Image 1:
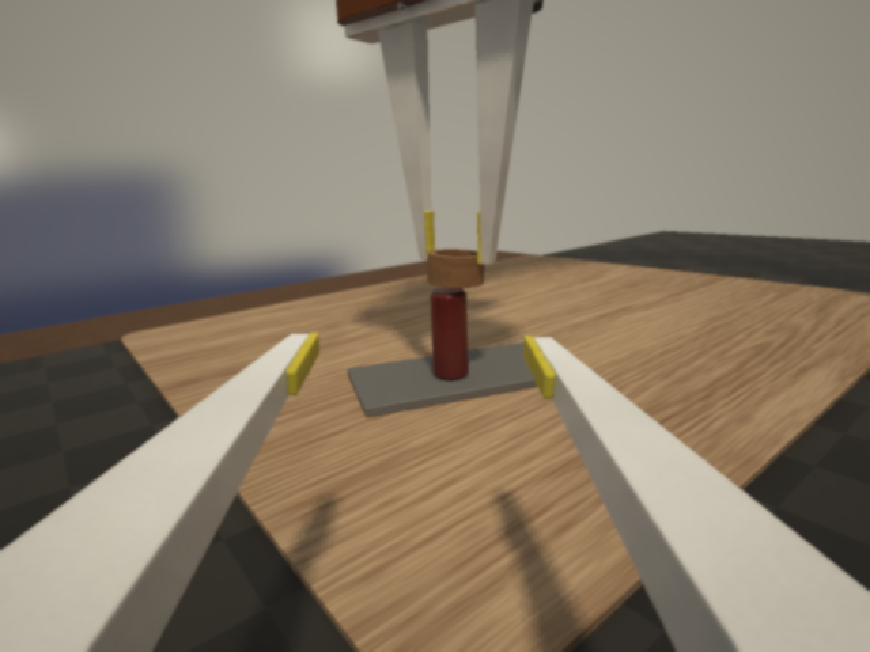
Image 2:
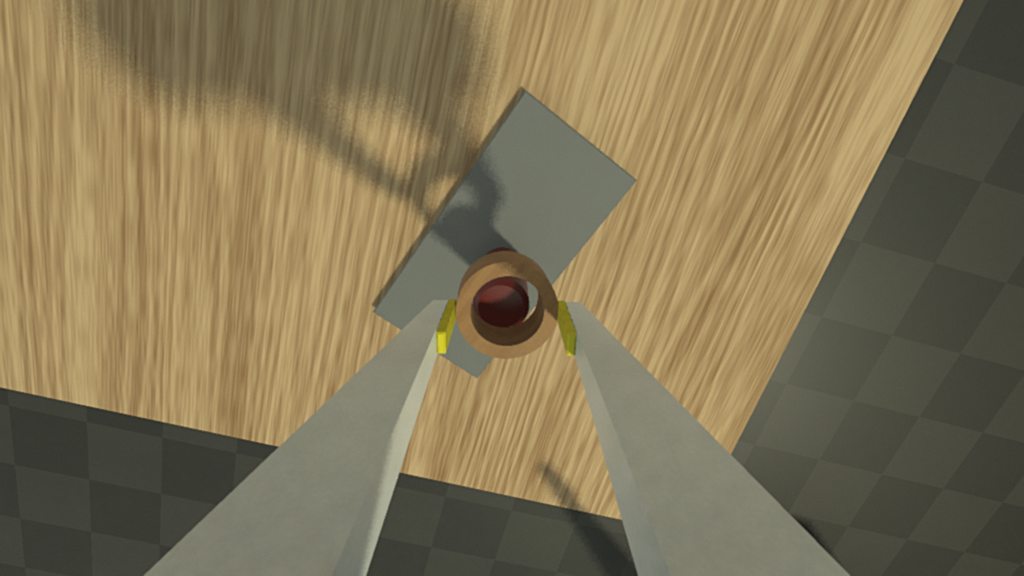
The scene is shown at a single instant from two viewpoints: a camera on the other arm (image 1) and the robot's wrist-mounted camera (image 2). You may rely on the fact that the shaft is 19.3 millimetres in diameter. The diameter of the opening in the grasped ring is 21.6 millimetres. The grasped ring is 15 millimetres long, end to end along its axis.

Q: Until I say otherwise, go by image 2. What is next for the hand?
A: Swing the grasped ring's tail end 4° to the left and 2° away from the viewer, pivoting on its leading end. Shift the grasped ring 1 mm to the left and 5 mm away from the viewer. Then guide it straight on.
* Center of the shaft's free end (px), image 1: (447, 289)
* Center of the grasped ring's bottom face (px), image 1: (455, 281)
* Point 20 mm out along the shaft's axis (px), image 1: (446, 251)
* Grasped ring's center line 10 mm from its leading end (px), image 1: (456, 262)
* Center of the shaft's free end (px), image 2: (500, 307)
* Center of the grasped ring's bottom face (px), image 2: (504, 296)
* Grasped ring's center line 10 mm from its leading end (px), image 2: (506, 306)
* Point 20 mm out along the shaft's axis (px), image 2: (499, 331)
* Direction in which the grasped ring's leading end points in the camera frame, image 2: [-0.07, -0.29, 0.96]
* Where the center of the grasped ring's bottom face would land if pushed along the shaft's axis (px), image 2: (504, 292)
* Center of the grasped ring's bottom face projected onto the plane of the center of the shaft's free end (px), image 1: (455, 288)
